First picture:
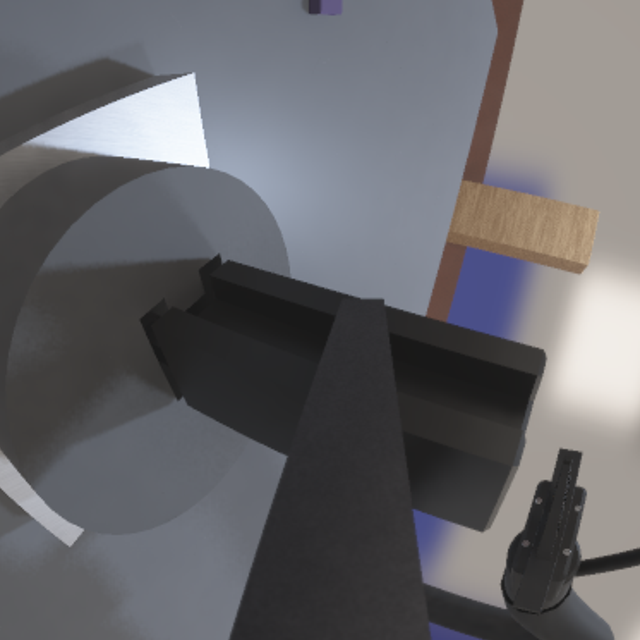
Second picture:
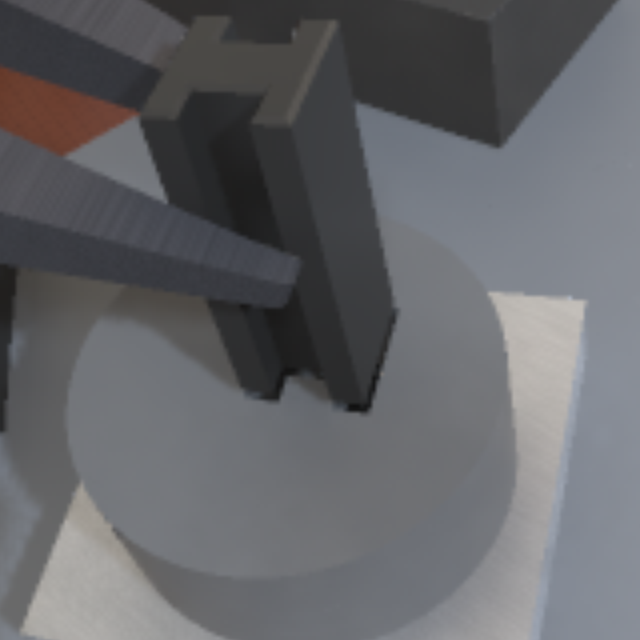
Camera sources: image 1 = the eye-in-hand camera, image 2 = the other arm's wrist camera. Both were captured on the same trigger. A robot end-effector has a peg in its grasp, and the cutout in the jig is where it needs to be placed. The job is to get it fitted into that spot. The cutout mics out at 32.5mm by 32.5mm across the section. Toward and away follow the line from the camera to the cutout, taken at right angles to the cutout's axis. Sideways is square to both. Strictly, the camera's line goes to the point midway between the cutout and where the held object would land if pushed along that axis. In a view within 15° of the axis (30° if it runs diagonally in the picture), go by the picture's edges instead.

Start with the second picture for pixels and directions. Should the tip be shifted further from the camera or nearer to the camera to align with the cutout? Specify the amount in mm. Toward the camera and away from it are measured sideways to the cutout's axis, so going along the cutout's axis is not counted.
1 mm further
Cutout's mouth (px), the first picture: (196, 328)
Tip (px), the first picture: (203, 332)
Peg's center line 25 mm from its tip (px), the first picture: (271, 360)
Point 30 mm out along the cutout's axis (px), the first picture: (278, 362)
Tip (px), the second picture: (319, 348)
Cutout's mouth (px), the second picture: (322, 352)
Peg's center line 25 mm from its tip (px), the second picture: (300, 283)
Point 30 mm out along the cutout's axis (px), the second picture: (298, 274)
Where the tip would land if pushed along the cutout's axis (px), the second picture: (321, 354)
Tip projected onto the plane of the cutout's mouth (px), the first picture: (197, 329)

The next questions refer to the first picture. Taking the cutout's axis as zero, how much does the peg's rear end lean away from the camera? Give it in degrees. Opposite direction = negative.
0
